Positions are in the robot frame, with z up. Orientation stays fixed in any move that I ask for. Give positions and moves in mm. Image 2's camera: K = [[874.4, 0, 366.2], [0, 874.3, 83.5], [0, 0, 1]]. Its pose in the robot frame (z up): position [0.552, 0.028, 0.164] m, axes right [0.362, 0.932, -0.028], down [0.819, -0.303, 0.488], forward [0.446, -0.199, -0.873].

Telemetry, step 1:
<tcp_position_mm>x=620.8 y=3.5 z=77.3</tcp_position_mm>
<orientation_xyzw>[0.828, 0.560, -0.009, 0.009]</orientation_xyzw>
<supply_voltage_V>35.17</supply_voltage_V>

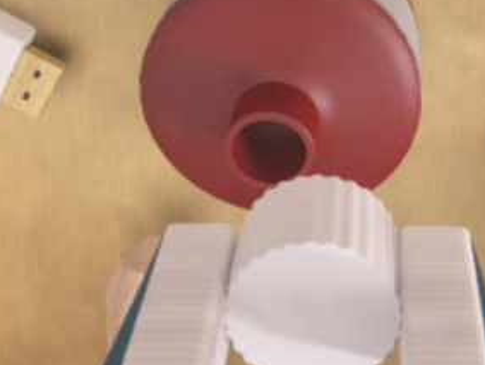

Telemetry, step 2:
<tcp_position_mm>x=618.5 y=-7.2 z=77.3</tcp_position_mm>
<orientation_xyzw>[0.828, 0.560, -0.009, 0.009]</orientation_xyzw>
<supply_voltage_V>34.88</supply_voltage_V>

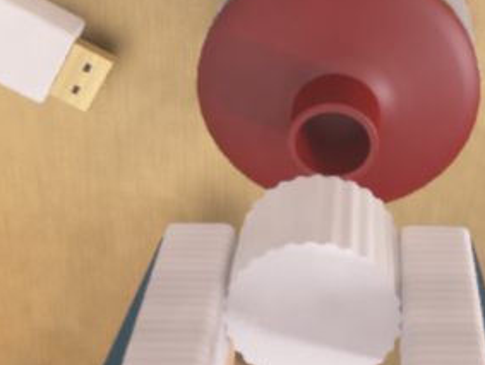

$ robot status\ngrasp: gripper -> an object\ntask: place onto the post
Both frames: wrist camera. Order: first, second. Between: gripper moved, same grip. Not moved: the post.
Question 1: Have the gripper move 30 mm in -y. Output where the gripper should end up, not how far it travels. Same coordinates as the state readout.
x=618.5 y=-37.2 z=77.3
